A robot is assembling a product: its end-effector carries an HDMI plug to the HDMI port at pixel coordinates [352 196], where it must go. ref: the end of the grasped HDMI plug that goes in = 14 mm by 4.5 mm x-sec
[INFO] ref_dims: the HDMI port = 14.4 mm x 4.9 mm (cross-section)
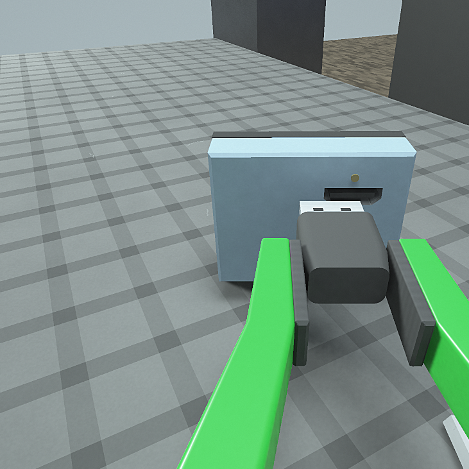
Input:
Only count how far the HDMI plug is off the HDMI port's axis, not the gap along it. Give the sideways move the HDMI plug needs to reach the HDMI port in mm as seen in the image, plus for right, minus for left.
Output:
+6 mm
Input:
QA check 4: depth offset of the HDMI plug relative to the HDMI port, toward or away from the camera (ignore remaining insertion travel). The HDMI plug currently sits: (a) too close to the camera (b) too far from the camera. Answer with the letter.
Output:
a
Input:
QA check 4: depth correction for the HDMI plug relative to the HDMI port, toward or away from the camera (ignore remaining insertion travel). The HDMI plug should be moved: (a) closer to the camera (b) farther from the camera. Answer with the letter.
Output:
b
